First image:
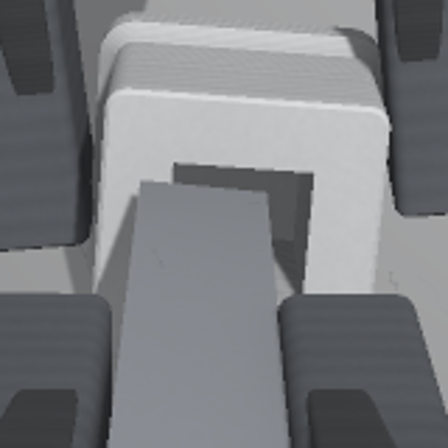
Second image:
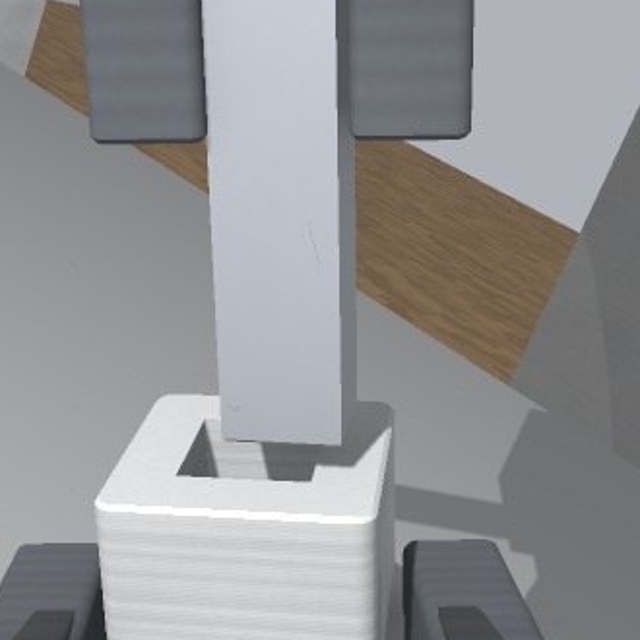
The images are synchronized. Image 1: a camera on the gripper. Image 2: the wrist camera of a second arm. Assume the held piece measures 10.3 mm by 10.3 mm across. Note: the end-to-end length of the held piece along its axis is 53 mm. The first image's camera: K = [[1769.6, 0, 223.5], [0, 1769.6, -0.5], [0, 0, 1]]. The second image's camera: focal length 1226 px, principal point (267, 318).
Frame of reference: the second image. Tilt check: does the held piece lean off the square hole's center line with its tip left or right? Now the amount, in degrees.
0°
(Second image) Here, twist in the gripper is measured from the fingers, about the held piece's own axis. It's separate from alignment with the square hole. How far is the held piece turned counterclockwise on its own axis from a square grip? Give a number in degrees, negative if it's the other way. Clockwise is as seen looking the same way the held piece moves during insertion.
-6
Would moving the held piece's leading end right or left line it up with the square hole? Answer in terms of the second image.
left
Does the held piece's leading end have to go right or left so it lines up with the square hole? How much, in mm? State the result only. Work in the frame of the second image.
left, 3.4 mm
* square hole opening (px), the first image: (238, 235)
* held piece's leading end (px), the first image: (197, 244)
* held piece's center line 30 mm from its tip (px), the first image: (194, 404)
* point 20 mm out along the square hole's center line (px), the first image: (242, 329)
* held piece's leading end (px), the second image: (291, 420)
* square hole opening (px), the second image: (254, 448)
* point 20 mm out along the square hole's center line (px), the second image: (246, 232)
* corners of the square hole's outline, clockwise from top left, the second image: (204, 418), (327, 423), (311, 482), (175, 475)
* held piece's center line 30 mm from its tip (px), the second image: (281, 77)
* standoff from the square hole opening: 2.9 mm
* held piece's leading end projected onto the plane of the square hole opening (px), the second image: (292, 450)
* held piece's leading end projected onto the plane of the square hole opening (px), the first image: (197, 232)
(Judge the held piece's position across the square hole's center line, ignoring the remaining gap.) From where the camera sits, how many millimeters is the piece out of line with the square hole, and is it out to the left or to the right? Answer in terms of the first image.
3.4 mm, to the left
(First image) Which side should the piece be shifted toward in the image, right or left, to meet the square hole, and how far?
Right, 3.4 mm
